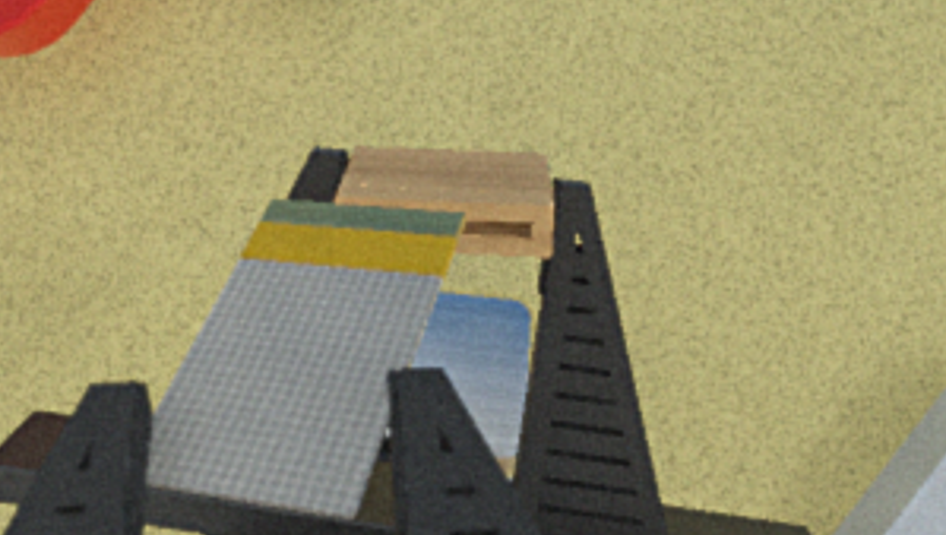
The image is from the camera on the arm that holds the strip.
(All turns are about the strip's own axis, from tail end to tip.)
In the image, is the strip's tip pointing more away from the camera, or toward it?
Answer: Away
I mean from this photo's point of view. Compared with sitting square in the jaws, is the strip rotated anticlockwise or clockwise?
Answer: Anticlockwise
